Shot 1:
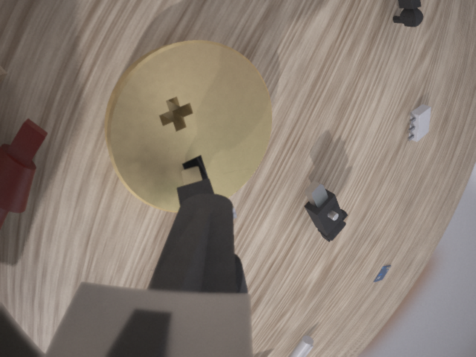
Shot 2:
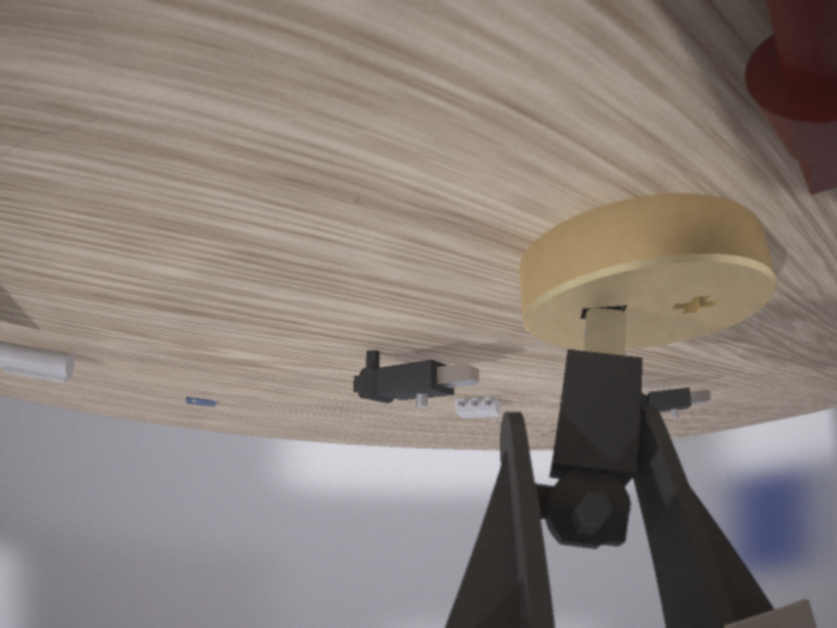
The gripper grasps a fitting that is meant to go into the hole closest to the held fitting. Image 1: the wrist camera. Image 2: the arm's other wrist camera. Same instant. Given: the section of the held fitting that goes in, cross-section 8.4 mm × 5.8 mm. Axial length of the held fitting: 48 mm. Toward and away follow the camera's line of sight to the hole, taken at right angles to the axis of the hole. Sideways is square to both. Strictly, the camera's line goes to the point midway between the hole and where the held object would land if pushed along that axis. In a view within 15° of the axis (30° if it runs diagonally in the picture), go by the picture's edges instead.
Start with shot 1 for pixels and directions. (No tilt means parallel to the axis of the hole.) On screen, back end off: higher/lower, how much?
Lower, 19°
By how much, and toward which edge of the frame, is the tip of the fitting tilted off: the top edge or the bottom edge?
19° toward the top edge
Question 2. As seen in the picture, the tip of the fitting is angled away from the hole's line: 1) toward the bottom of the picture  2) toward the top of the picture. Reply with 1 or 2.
2
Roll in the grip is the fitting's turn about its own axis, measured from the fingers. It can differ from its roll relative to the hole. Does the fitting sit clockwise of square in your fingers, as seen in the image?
No
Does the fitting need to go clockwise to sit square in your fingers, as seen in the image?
Yes
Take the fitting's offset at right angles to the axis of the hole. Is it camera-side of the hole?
Yes.
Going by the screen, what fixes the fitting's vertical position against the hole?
Bring it higher
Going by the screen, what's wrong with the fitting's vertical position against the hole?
It's low
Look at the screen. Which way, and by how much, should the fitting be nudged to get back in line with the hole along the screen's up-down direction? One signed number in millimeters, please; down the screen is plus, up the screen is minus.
-1.9 mm
